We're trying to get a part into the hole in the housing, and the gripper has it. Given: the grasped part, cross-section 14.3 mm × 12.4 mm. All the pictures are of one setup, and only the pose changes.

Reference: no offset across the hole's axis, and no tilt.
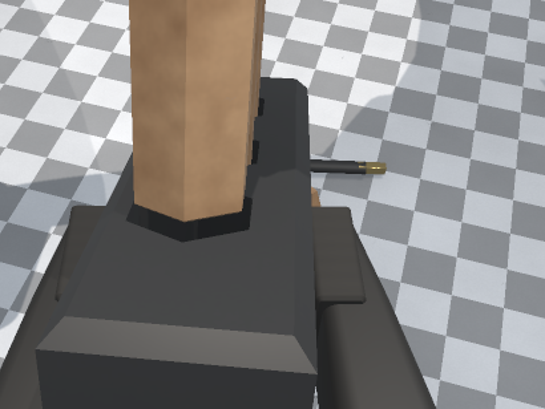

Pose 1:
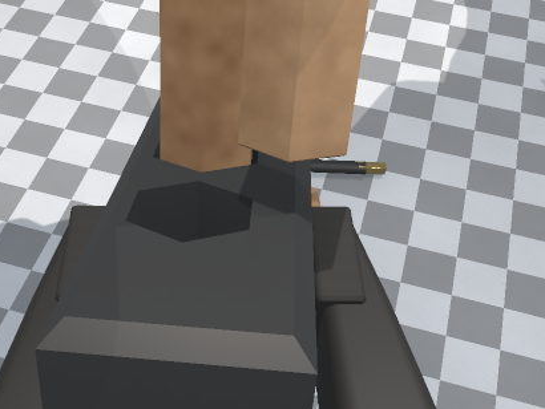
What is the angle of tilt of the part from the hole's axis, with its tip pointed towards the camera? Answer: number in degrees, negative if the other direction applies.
-2

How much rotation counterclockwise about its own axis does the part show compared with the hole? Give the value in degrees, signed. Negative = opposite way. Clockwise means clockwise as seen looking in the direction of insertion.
-5
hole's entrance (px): (191, 209)
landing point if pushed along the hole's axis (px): (288, 198)

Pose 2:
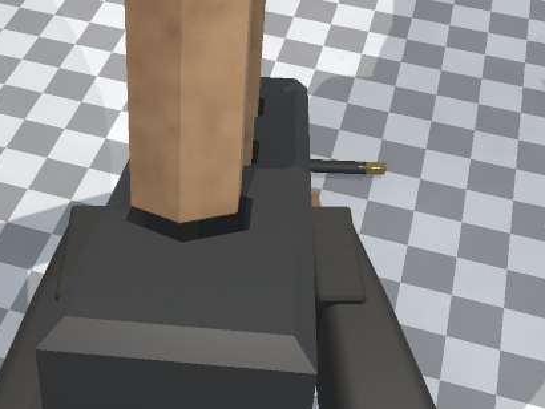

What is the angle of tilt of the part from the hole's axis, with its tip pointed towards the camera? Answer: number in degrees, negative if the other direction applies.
0

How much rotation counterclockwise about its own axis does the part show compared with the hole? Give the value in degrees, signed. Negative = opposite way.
0
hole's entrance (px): (191, 209)
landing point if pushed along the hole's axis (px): (187, 206)

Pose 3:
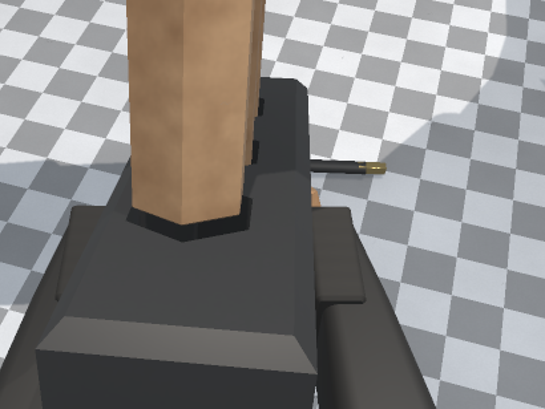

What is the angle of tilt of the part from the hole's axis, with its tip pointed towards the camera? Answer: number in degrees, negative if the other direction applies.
0

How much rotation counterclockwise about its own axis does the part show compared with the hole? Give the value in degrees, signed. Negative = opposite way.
0
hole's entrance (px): (191, 209)
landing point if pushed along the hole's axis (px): (189, 208)

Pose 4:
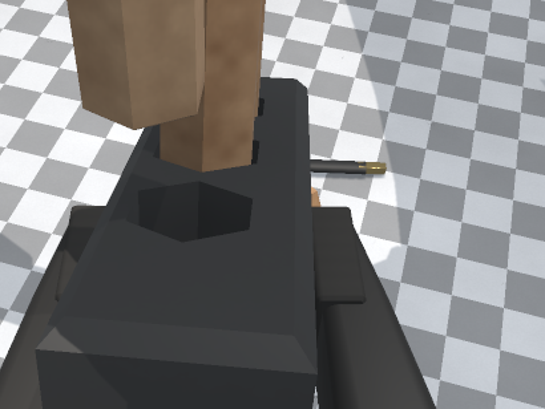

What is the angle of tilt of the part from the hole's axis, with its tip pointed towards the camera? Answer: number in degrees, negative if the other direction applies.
-12

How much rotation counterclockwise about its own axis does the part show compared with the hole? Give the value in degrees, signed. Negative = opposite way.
-1
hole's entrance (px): (191, 209)
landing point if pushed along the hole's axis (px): (147, 206)

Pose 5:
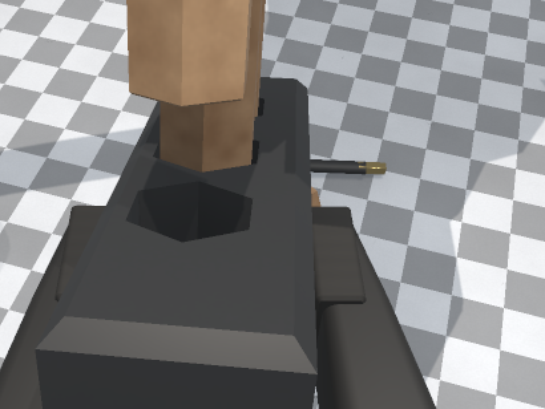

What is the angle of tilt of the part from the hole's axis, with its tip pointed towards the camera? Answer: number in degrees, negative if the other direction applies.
0

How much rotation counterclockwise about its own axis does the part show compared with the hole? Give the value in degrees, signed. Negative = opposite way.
0
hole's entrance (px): (191, 209)
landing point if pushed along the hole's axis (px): (187, 200)
